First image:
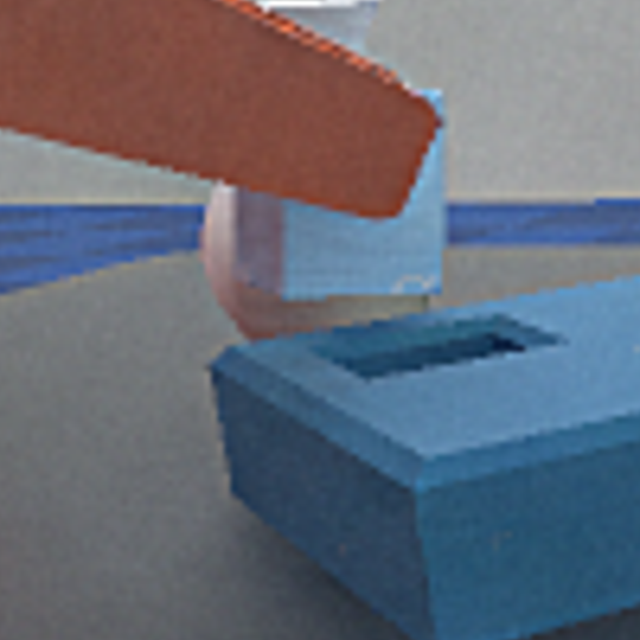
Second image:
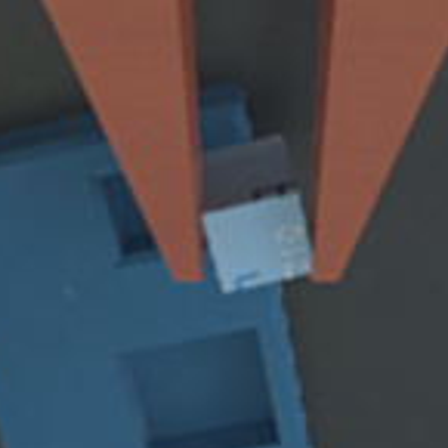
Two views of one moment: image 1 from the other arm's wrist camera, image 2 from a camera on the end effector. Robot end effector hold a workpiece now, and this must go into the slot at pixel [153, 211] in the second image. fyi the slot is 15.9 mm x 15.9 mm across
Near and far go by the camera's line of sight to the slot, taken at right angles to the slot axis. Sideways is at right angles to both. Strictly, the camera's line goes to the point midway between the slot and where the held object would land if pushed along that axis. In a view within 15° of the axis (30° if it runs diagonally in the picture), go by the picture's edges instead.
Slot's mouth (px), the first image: (437,344)
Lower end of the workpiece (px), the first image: (338,287)
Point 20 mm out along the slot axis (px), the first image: (405,136)
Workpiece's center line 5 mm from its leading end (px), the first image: (338,237)
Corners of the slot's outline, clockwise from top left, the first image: (325,347), (489,318), (550,341), (378,374)
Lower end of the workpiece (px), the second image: (247,181)
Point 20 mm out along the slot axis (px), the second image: (149,257)
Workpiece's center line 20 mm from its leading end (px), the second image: (259,243)
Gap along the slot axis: 4.0 mm
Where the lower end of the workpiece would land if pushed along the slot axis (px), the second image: (246,174)
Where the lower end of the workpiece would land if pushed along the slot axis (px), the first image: (344,325)

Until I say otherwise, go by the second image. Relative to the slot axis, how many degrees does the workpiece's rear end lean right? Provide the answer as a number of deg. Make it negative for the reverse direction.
3

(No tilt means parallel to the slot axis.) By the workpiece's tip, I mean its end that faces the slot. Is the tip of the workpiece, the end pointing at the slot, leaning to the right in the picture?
No

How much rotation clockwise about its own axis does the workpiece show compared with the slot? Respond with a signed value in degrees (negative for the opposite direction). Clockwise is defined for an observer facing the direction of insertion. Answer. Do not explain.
-3

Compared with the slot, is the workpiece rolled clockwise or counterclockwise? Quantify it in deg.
Counterclockwise, 3 degrees

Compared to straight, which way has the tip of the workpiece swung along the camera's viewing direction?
Toward the camera

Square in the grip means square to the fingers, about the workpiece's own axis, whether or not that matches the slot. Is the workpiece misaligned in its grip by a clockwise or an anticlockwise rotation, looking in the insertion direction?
Anticlockwise

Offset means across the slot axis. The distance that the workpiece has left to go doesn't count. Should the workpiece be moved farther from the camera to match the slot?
Yes

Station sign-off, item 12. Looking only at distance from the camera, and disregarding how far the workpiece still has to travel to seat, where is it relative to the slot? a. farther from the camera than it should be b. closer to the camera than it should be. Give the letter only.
b

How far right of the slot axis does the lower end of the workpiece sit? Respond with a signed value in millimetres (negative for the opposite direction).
16.2

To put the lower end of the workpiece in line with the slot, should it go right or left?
Left
